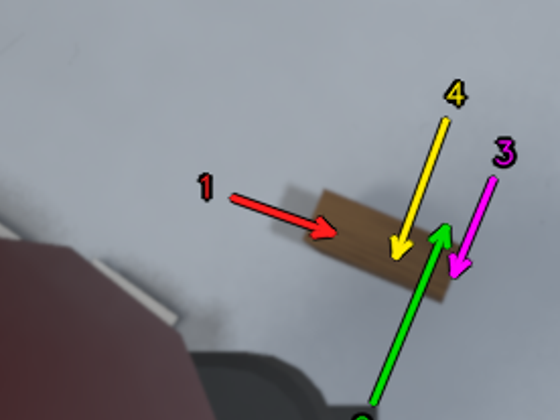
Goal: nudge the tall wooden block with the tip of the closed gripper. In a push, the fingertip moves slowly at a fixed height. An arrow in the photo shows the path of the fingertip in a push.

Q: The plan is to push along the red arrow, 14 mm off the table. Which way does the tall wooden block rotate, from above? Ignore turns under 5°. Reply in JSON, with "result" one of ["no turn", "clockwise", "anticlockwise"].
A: {"result": "no turn"}

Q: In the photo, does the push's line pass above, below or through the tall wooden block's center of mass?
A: Through it

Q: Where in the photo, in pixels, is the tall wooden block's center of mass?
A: [387, 250]

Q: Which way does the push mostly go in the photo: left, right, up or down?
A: right
